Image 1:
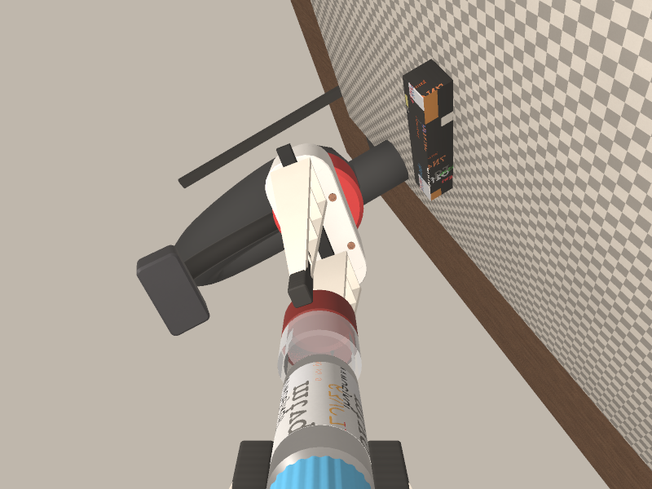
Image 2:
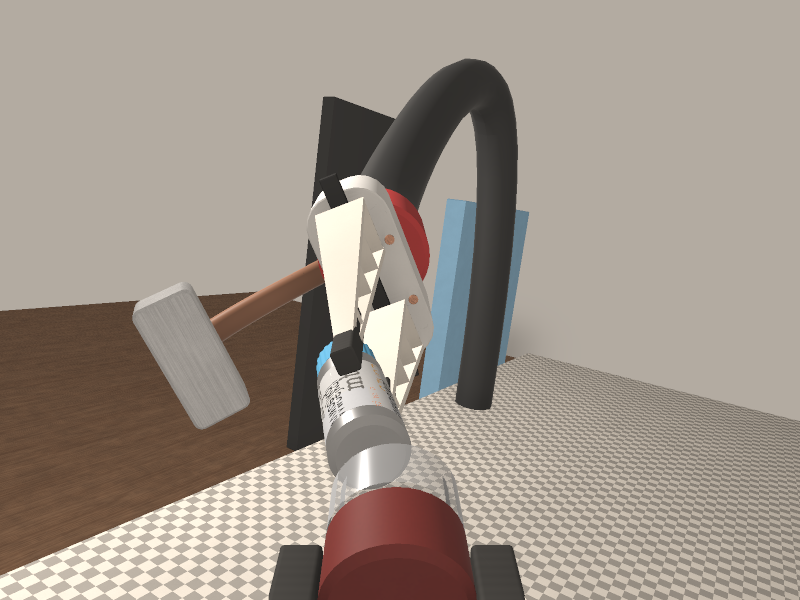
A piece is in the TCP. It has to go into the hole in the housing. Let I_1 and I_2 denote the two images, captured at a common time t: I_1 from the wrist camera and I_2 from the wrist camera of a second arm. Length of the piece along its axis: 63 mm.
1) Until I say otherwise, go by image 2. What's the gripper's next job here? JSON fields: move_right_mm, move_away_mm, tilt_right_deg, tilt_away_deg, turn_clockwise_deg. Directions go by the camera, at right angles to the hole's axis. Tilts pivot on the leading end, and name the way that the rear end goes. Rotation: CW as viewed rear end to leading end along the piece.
{"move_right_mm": 6.0, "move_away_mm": -2.8, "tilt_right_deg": 10, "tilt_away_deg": -4, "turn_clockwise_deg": 0}
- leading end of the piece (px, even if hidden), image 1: (320, 386)
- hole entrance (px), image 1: (319, 366)
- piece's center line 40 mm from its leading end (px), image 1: (320, 470)
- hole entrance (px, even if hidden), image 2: (394, 497)
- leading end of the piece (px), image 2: (371, 456)
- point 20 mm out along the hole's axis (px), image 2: (393, 447)
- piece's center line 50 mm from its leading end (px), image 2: (350, 379)
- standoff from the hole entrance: 19.6 mm
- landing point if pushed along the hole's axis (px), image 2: (369, 506)
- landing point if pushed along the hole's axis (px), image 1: (320, 350)
